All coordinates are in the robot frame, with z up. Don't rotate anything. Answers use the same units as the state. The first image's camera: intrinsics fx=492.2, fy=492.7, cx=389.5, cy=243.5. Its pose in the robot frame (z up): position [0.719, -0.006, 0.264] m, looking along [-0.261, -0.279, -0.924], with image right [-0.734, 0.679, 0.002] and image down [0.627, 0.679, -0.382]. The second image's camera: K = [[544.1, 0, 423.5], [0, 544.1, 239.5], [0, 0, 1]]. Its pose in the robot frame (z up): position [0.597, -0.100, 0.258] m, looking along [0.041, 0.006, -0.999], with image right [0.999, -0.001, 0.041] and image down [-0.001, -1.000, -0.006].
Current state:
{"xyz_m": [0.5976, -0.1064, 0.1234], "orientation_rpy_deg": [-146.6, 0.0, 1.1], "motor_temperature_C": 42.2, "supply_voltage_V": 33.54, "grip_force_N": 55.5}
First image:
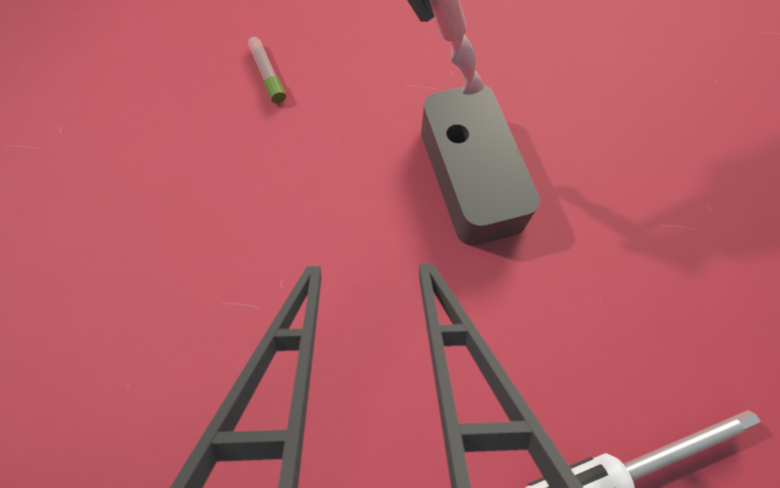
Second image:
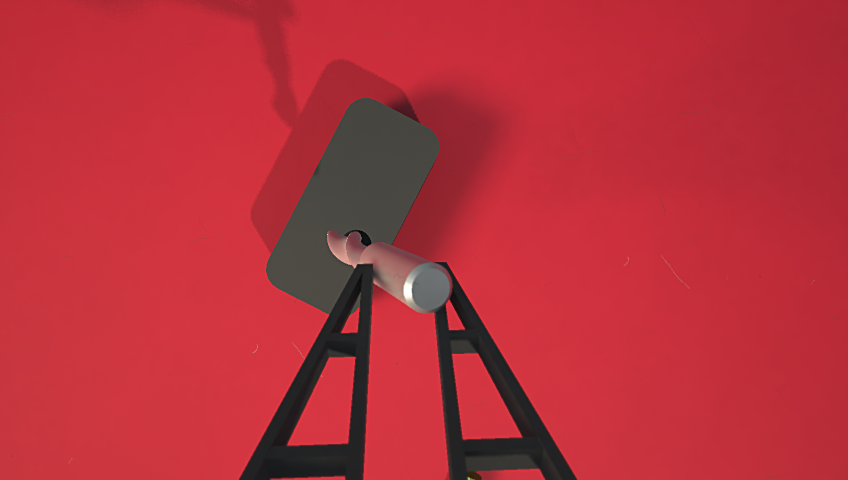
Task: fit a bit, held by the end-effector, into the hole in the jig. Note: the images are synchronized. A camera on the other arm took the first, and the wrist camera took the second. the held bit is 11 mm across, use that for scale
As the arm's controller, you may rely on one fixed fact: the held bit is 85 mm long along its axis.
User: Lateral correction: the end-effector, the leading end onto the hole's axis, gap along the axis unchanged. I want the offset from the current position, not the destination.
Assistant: [0.0026, -0.0016, 0.0000]
